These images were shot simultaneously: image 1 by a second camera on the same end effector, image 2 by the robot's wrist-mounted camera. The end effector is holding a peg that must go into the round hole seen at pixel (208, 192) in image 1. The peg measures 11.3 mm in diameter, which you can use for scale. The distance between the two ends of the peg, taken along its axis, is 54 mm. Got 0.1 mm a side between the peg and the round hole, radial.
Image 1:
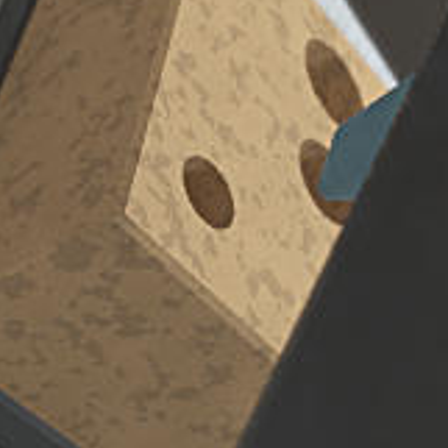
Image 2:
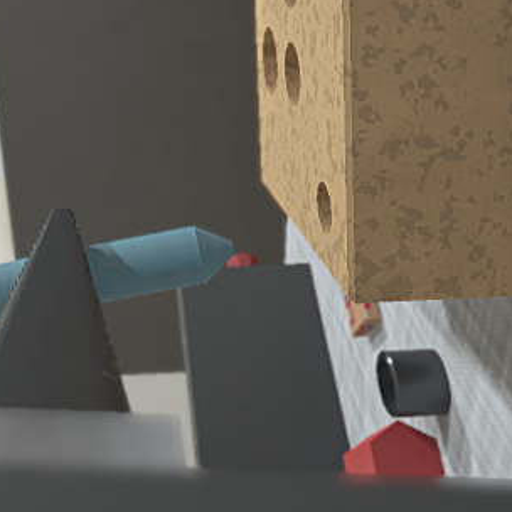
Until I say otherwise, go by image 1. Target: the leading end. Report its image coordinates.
(324, 190)
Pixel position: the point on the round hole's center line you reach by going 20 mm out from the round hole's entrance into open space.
(326, 134)
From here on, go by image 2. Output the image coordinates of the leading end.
(233, 248)
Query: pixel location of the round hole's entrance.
(324, 208)
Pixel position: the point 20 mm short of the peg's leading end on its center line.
(136, 266)
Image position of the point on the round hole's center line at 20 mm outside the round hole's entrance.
(233, 212)
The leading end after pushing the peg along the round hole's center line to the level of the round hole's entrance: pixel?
(345, 242)
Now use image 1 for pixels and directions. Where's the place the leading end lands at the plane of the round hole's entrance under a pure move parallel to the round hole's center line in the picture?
(182, 258)
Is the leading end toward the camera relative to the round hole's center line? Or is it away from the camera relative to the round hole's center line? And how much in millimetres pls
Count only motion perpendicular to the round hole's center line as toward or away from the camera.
13.6 mm toward
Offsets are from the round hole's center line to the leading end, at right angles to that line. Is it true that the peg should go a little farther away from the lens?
Yes
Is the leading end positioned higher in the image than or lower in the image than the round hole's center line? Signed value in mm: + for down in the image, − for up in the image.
6.6
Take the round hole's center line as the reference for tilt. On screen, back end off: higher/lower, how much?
Higher, 8.3°
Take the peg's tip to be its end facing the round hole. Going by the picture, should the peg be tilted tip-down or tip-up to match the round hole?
tip-up
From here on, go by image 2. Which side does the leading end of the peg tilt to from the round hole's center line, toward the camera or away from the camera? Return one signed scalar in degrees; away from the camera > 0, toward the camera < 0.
-4.8
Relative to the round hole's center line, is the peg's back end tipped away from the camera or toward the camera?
Away
